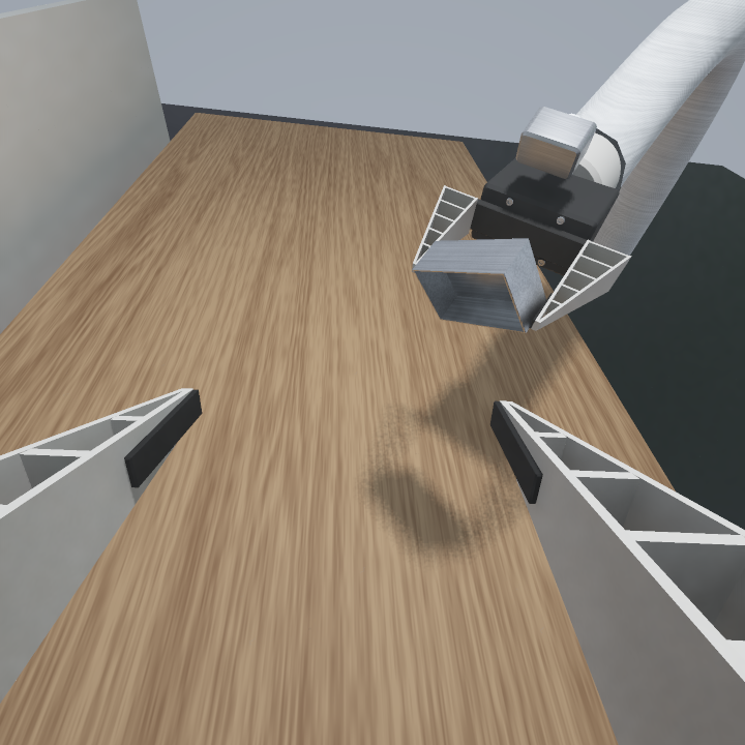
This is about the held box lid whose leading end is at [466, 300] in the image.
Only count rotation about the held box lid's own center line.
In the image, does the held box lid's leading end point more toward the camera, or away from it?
Toward

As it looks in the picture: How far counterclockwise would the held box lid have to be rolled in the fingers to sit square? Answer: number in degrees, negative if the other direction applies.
-28.9

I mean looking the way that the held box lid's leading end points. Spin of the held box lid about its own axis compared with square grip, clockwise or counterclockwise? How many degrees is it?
Clockwise, 28.9°

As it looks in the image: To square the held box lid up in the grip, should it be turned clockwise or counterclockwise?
Clockwise
